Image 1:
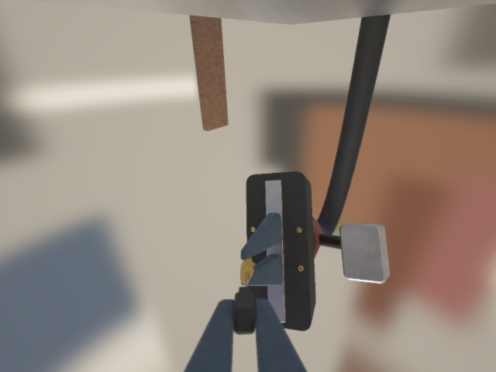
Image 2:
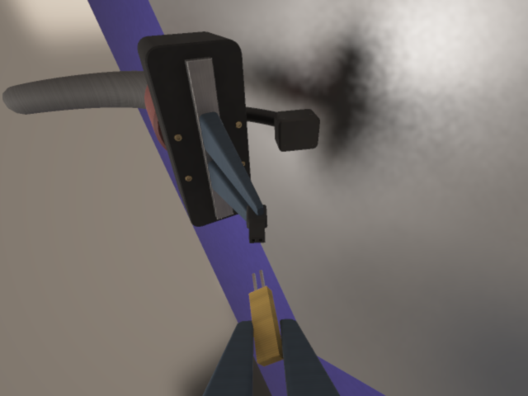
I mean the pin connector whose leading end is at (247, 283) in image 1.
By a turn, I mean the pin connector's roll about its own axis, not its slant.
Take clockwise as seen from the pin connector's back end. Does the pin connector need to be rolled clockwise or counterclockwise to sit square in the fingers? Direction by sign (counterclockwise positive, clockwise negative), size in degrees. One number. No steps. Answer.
-26
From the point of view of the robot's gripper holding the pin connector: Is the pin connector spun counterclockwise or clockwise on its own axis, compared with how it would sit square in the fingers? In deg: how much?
26° counterclockwise
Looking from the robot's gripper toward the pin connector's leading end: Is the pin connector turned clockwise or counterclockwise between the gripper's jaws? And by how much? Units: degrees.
26° counterclockwise
